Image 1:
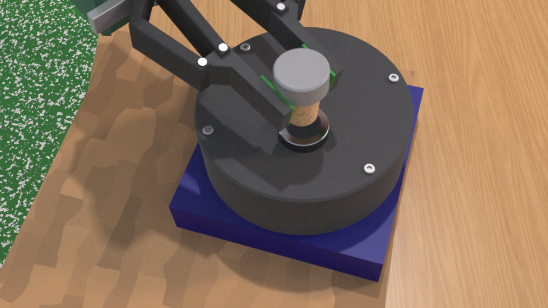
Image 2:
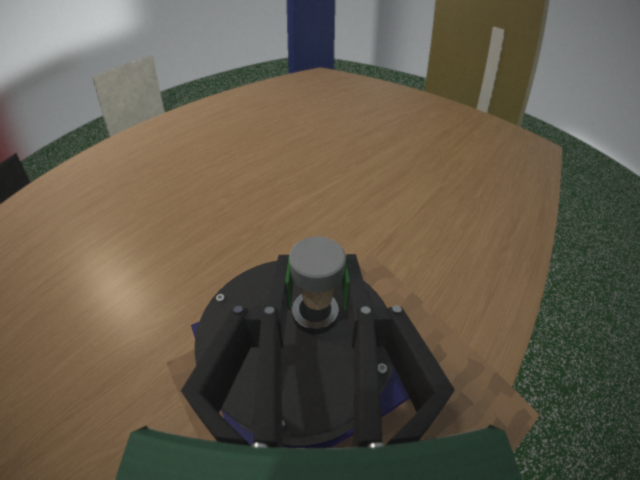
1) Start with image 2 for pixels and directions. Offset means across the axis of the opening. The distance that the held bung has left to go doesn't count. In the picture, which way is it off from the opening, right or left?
right
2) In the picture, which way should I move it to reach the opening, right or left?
left
